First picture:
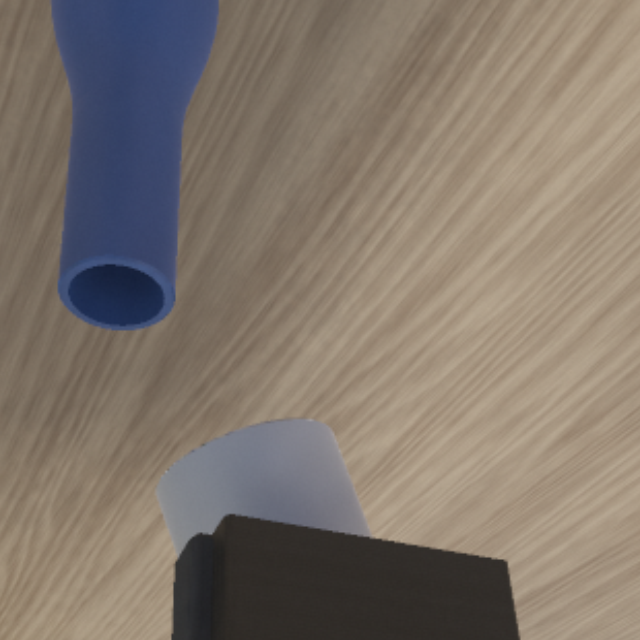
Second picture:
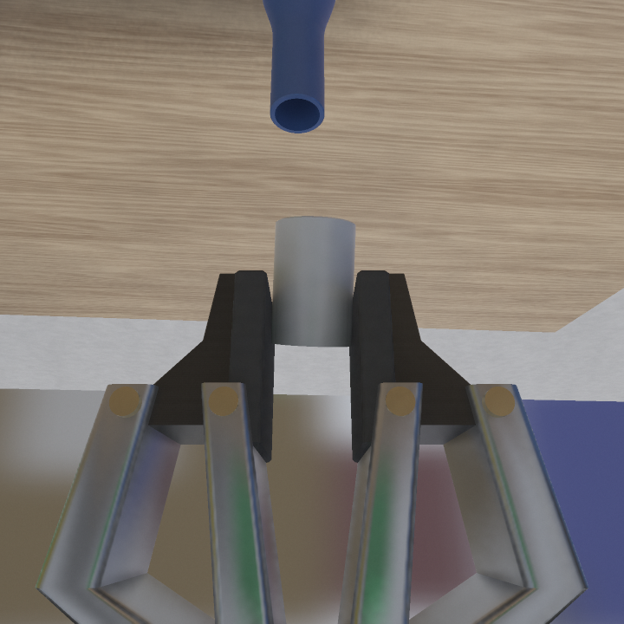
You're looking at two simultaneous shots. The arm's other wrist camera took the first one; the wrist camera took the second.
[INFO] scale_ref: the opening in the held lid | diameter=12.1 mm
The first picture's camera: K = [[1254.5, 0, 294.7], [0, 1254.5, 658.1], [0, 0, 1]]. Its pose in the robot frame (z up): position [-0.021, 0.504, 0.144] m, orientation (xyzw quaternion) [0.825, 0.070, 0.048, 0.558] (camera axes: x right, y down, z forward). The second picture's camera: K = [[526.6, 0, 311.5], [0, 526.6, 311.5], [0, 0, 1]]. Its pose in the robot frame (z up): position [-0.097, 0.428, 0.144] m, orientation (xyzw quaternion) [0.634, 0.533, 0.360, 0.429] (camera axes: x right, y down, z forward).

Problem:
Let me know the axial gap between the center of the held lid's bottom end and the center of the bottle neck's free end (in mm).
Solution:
16.6
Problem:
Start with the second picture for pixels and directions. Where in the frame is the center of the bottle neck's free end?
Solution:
(297, 115)
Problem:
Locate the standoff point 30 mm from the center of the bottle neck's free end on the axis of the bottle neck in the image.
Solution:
(295, 258)
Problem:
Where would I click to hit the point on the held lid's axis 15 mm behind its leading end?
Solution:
(312, 300)
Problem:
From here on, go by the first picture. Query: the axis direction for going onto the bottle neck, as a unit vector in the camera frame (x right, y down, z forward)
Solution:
[0.00, -0.93, 0.37]
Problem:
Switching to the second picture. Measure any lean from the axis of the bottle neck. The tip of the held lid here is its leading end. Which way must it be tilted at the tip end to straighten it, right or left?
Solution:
left
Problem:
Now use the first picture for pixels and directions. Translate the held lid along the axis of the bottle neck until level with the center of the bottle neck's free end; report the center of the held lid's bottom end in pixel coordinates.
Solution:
(247, 299)
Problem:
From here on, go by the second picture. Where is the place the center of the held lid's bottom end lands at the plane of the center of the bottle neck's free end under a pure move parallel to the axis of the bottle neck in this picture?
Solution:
(315, 153)
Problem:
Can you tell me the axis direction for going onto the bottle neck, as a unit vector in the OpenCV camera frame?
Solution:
[0.00, -0.93, 0.37]
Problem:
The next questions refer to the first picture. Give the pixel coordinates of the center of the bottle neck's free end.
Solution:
(116, 296)
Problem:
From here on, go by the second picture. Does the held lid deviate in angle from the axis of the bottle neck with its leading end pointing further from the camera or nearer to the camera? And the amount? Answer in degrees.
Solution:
21 deg nearer
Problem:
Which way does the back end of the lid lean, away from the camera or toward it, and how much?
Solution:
Away from the camera, 21 degrees.
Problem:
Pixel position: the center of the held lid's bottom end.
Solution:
(315, 223)
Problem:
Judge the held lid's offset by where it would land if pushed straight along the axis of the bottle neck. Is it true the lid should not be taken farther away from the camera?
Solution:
Yes
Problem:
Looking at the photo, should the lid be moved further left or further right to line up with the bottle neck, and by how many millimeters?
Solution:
Further left, 3.6 mm
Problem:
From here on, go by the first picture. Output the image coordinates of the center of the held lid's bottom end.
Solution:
(244, 463)
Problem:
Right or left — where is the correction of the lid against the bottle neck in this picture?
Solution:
Left
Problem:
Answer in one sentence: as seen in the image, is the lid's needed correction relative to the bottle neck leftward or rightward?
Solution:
Its needed correction is leftward.
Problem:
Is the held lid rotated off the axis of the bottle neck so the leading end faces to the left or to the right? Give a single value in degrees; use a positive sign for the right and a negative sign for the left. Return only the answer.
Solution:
-20
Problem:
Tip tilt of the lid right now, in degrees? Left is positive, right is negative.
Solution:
+20°
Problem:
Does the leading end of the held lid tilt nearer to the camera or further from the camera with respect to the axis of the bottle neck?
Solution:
Nearer
